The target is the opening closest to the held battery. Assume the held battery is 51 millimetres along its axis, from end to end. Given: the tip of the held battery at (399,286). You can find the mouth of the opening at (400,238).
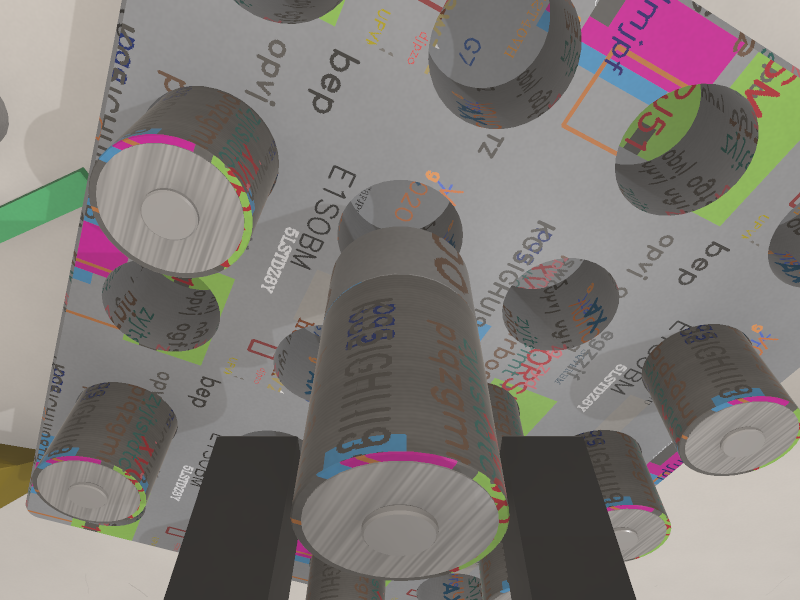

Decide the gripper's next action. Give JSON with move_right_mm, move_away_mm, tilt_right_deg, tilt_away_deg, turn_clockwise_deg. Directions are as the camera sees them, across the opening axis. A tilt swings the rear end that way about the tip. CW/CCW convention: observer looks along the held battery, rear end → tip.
{"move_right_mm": 0.0, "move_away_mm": 0.1, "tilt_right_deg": 0, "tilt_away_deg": 0, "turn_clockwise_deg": 0}
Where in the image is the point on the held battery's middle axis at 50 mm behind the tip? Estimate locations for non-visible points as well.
(399,525)
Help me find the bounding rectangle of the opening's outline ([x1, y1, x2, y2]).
[337, 180, 462, 289]
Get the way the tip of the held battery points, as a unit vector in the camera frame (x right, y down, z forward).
[0.00, -0.59, 0.81]
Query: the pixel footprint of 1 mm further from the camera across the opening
4.1
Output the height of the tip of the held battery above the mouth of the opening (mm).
18 mm
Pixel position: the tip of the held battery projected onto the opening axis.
(400,286)
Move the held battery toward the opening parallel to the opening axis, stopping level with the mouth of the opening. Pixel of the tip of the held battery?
(400,237)
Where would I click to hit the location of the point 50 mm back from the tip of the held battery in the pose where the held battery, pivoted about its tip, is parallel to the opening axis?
(399,526)
